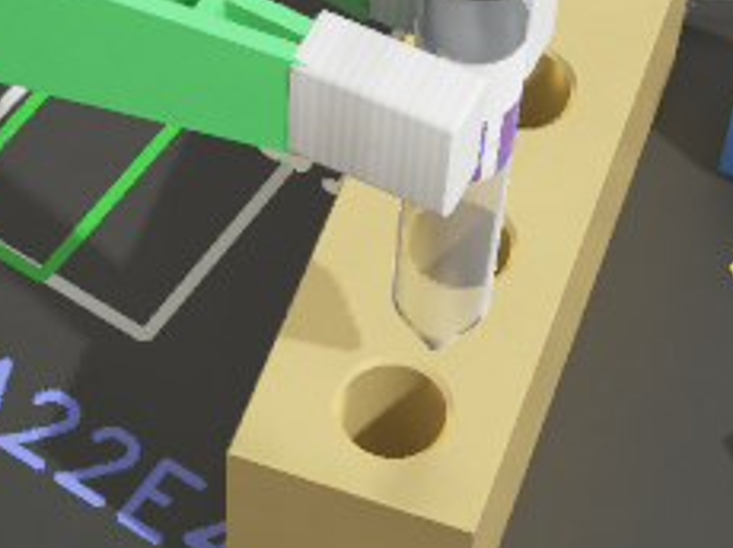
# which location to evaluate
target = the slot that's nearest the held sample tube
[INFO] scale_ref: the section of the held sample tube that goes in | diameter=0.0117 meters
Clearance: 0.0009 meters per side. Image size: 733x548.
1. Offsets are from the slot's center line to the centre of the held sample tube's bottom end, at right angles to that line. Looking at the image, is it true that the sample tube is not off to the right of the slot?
No

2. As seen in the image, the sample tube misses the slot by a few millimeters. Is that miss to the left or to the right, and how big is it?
To the right, 4.2 mm

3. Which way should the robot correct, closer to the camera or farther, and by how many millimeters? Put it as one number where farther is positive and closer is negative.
-1.3 mm

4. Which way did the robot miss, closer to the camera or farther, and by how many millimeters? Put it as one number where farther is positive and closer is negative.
+1.3 mm

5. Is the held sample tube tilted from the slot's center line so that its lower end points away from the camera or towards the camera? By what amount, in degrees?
0°
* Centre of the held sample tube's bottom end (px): (435, 340)
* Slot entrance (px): (393, 407)
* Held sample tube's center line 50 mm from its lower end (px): (464, 97)
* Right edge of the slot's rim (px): (447, 413)
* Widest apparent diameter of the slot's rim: 108 px
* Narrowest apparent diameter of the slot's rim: 93 px
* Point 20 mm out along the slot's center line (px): (401, 324)
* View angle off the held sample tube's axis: 31°
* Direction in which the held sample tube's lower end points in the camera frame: [-0.04, 0.54, 0.84]
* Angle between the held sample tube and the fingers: 90°

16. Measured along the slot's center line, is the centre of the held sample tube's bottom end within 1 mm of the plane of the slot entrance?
No
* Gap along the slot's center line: 15.1 mm
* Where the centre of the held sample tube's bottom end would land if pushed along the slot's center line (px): (427, 402)
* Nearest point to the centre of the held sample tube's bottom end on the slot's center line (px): (399, 345)
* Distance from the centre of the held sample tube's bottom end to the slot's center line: 4.4 mm
